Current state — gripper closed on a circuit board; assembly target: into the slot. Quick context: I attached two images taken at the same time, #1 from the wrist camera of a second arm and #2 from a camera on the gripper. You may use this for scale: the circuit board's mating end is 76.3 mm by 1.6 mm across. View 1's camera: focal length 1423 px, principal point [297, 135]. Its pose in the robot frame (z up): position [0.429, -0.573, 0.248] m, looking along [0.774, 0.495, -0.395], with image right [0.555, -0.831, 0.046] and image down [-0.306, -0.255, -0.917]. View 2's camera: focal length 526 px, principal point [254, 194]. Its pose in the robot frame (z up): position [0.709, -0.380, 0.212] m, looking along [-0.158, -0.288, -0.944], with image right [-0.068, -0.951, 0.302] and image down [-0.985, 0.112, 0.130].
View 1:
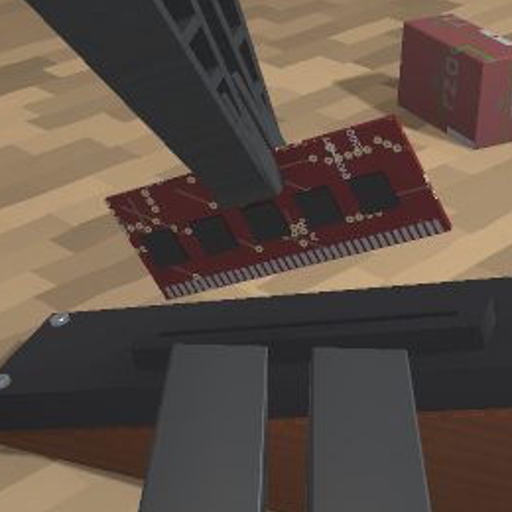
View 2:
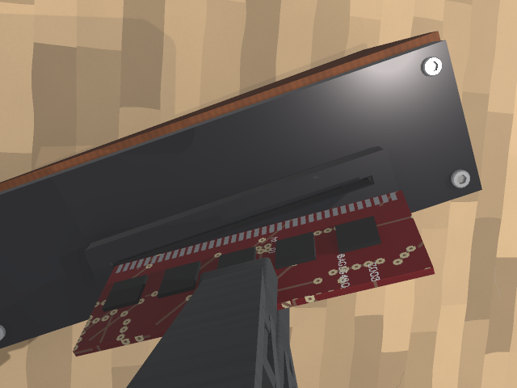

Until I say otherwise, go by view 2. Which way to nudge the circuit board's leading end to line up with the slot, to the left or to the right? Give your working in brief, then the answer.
Leading end at [251, 232], slot at [240, 224]
Gap along the axis ≈ 14.4 mm
Pushed straight in, it lands at [250, 216]
Its miss has a component of 9.6 px to the right
Scale that way ≈ 3.58 px/mm
Offset = 9.6 / 3.58 = 2.7 mm
Answer: left
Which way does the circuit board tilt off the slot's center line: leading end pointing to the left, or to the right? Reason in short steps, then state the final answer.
Leading end at [251, 232]
10 mm back along its center line: [248, 254]
If it were straight, that would be at [251, 245]
The difference has a component of 3.6 px to the left
At about 4.26 px/mm, that's 3.6 / 4.26 = 0.8 mm
Its rear end leans asin(0.8 / 10) = 5° that way, so its leading end points to the right
Answer: right
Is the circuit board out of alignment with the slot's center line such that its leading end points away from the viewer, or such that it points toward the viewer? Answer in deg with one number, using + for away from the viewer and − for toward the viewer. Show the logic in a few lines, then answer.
Leading end at [251, 232]
10 mm back along its center line: [248, 254]
If it were straight, that would be at [251, 245]
The difference has a component of 9.9 px away from the viewer
At about 4.04 px/mm, that's 9.9 / 4.04 = 2.5 mm
Its rear end leans asin(2.5 / 10) = 14° that way, so its leading end points toward the viewer
Answer: -14
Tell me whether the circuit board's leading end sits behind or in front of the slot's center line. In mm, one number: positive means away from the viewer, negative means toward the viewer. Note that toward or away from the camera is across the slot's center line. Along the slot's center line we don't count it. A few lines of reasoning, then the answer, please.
View 2: leading end at [251, 232], slot at [240, 224]
View 1: leading end at [303, 265], slot at [303, 323]
Let g be the gap along the axis, d the offset away from view 2's camera, and s the offset to the right in view 2
s ≈ 2.7 mm
In view 2 it looks 2.1 mm out along the axis: 0.29 g + 0.96 d - 0.03 s = 2.1
In view 1 it looks 13.0 mm out along the axis: 0.91 g - 0.31 d - 0.28 s = 13.0
Solving: g = 14.4 mm, d = -2.1 mm
Answer: -2.1
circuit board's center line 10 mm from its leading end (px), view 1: [284, 232]
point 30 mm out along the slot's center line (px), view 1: [272, 208]
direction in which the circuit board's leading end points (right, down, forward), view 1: [0.44, 0.80, 0.41]
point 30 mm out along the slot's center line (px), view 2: [240, 262]
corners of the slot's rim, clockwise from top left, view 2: [116, 262], [366, 178], [368, 184], [118, 268]
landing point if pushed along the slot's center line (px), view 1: [317, 320]
